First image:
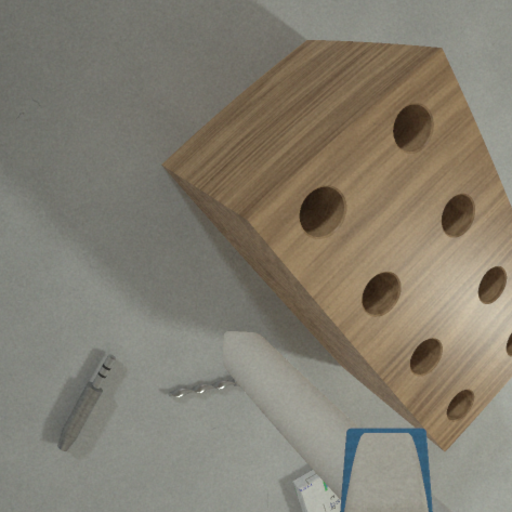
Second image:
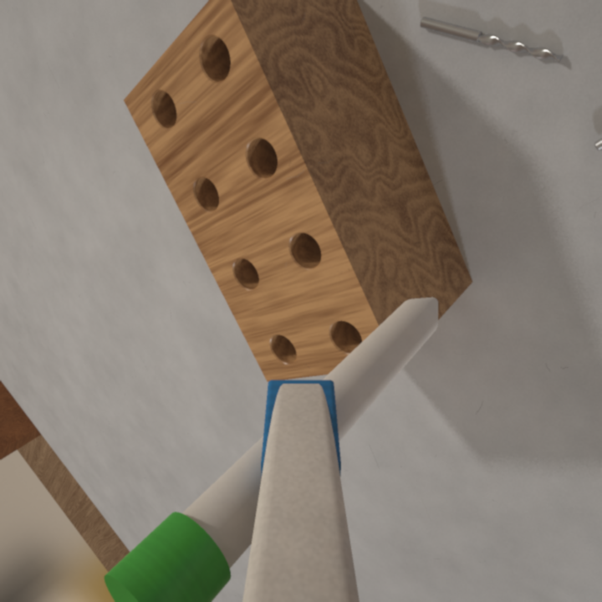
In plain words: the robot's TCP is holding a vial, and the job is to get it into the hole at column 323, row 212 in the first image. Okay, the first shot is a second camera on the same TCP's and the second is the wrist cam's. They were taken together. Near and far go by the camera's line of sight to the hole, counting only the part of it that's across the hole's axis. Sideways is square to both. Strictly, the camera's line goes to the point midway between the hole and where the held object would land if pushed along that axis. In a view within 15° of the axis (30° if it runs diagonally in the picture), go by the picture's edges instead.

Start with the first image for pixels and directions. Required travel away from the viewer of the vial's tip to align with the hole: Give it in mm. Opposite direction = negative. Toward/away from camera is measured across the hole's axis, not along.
0.6
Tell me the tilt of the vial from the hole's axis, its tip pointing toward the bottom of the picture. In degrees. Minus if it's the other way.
0
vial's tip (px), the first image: (228, 336)
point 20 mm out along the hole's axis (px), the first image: (368, 235)
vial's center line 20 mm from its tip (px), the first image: (263, 373)
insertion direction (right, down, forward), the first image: [-0.59, -0.41, 0.69]
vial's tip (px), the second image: (433, 301)
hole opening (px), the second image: (345, 337)
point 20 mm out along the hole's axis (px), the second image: (313, 366)
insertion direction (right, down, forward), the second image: [0.59, -0.41, 0.69]
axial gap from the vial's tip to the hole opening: 0.2 mm
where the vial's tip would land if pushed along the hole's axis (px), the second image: (433, 301)
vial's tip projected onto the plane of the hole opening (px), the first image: (228, 336)
